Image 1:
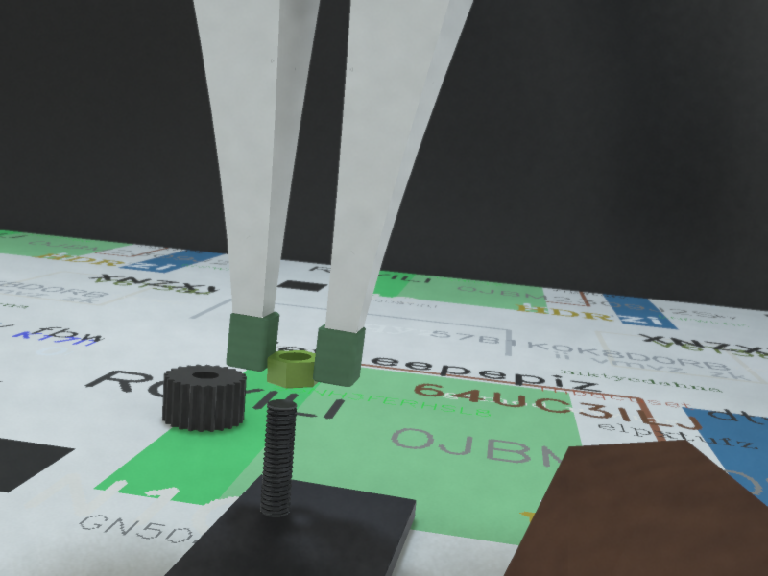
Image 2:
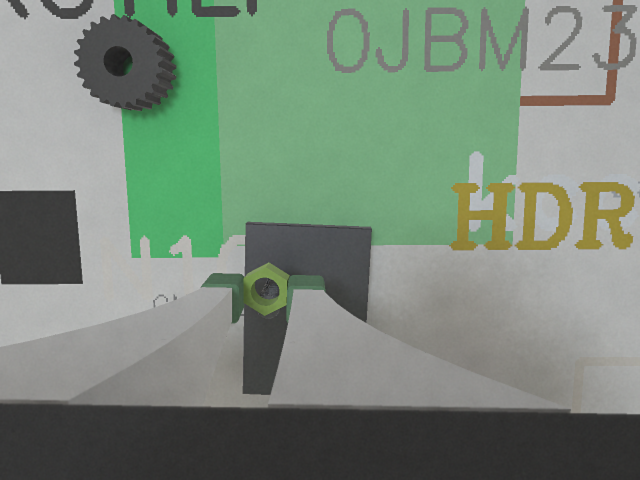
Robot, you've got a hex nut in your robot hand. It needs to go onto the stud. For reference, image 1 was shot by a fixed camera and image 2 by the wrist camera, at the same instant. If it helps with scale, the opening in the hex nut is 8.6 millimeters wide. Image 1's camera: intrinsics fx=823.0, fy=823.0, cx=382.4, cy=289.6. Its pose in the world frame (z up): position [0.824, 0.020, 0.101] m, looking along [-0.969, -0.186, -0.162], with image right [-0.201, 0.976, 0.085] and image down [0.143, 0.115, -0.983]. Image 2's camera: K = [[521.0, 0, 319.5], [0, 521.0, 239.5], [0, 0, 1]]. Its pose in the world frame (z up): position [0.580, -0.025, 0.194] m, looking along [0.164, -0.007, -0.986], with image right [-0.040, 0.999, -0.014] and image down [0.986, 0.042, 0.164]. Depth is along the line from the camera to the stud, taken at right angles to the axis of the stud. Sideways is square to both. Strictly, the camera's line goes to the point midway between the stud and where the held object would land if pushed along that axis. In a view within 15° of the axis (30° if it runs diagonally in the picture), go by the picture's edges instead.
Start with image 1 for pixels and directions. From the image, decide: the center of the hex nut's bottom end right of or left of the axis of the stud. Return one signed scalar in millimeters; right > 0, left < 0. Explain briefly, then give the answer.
Leading end at [294, 381], stud at [282, 403]
Gap along the axis ≈ 3.9 mm
Pushed straight on, it lands at [293, 395]
Its miss has a component of 10.8 px right
Scale that way ≈ 3.84 px/mm
Offset = 10.8 / 3.84 = 2.8 mm
Answer: 2.8
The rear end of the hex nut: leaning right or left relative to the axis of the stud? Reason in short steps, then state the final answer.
Leading end at [294, 381]
10 mm back along its center line: [295, 344]
If it were straight, that would be at [297, 344]
The difference has a component of 1.5 px left
At about 3.81 px/mm, that's 1.5 / 3.81 = 0.4 mm
Its rear end leans asin(0.4 / 10) = 2° that way, so its leading end points right
Answer: left
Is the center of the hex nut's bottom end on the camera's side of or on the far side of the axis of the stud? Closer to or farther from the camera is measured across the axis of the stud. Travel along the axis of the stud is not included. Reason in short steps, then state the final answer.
Image 1: leading end at [294, 381], stud at [282, 403]
Image 2: leading end at [268, 285], stud at [267, 307]
Let g be the gap along the axis, d the offset away from image 1's camera, and s the offset to the right in image 1
s ≈ 2.8 mm
In image 1 it looks 6.0 mm out along the axis: 0.95 g + 0.3 d = 6.0
In image 2 it looks -6.2 mm out along the axis: 0.31 g - 0.77 d - 0.56 s = -6.2
Solving: g = 3.9 mm, d = 7.6 mm
Answer: far side
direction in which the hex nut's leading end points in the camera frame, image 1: [-0.04, 0.99, 0.16]
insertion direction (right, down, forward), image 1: [-0.08, 0.98, 0.16]
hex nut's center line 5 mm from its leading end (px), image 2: [266, 290]
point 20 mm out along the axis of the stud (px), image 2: [259, 328]
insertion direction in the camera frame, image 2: [0.01, -0.16, 0.99]
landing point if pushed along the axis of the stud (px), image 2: [270, 282]
